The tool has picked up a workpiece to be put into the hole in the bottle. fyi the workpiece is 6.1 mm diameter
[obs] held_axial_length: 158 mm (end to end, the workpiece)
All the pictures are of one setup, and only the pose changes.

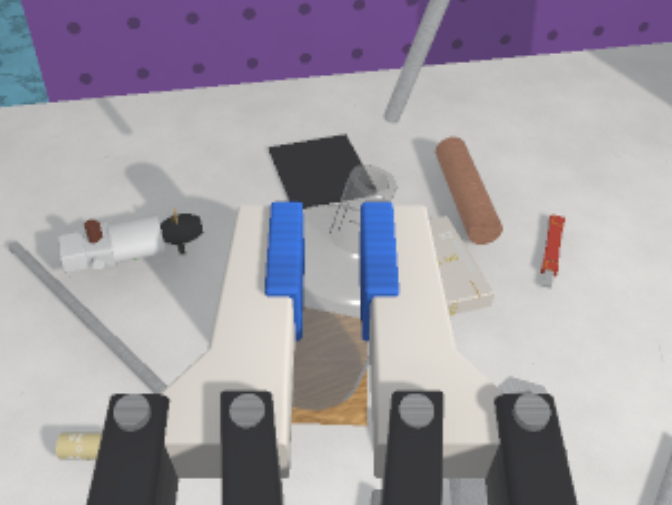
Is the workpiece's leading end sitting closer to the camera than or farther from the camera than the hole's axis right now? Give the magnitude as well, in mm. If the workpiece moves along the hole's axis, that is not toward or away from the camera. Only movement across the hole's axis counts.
11 mm farther

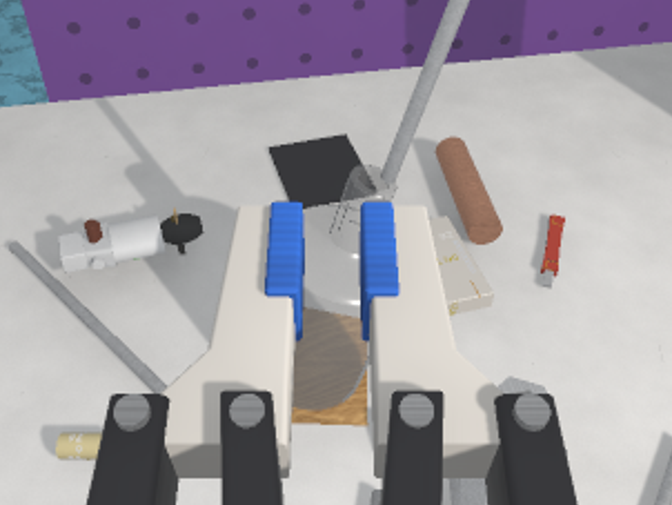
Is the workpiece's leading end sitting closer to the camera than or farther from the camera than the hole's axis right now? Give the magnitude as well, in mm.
4 mm farther
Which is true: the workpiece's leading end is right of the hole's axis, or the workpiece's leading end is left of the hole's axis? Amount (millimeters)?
5 mm right

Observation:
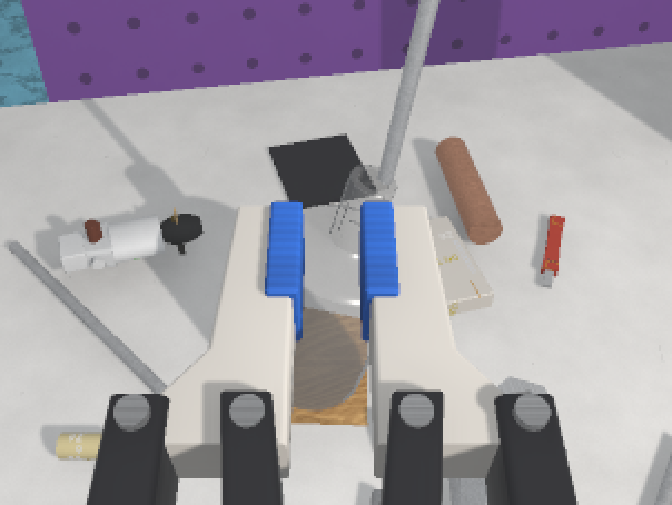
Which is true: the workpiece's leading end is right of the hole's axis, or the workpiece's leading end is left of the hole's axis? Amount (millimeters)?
4 mm right

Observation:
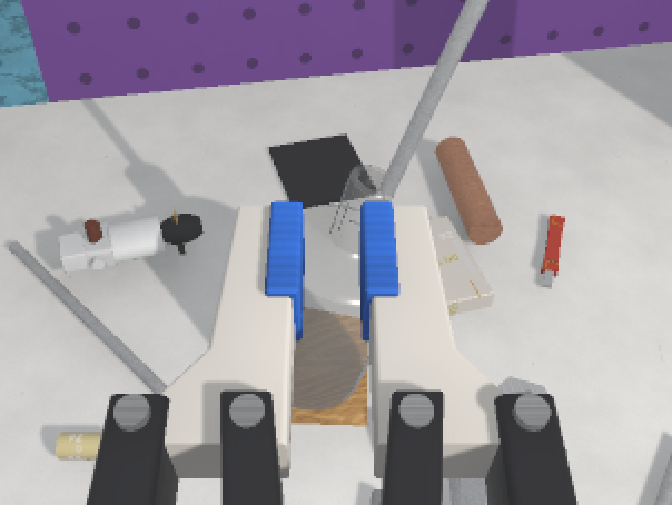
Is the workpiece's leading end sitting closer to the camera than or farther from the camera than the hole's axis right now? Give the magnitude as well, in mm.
5 mm closer
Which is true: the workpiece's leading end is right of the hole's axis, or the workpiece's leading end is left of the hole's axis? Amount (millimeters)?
6 mm right

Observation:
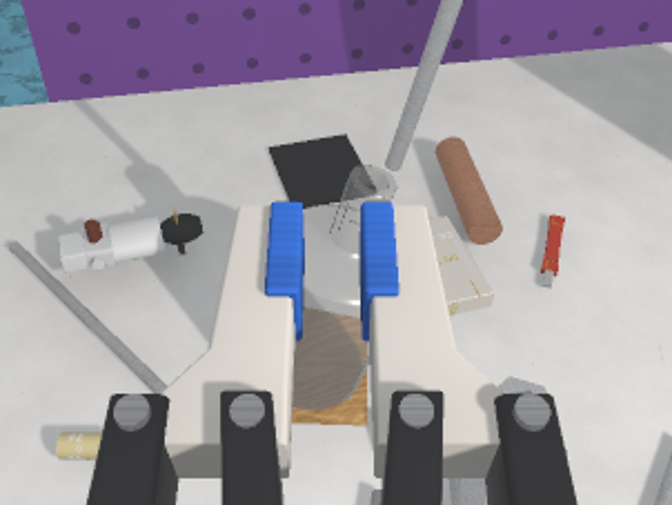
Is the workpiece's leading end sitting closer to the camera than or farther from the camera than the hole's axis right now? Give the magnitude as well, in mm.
2 mm closer
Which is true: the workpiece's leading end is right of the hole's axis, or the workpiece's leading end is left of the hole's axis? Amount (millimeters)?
5 mm right

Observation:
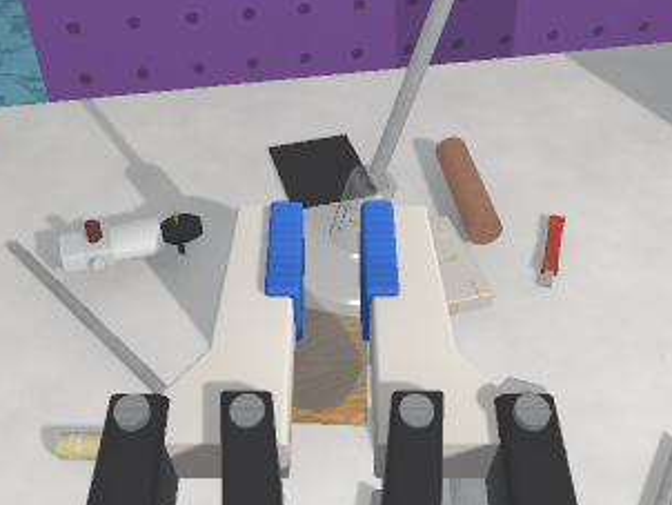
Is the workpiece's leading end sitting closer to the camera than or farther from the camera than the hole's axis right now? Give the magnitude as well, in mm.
0 mm
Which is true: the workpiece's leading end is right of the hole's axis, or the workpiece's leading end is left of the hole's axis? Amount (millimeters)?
0 mm

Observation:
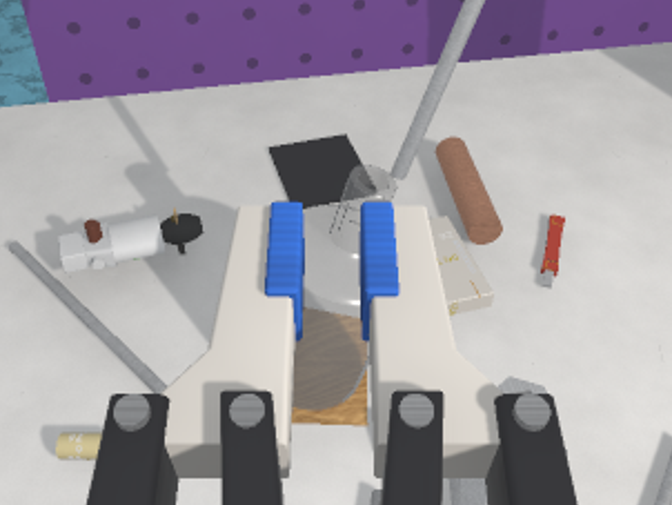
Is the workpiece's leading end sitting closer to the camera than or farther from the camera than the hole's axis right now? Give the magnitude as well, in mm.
5 mm farther
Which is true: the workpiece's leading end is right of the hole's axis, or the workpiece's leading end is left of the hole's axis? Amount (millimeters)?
8 mm right

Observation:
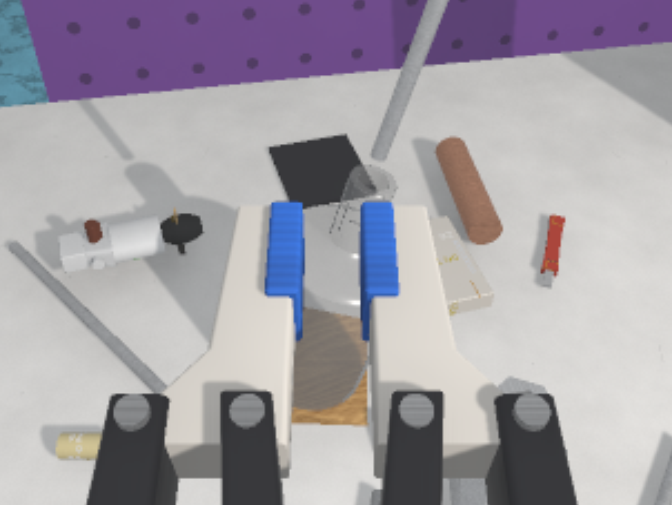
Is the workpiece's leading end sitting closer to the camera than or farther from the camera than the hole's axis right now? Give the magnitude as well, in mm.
1 mm closer
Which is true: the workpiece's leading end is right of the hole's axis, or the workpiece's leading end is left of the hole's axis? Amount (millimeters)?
2 mm left
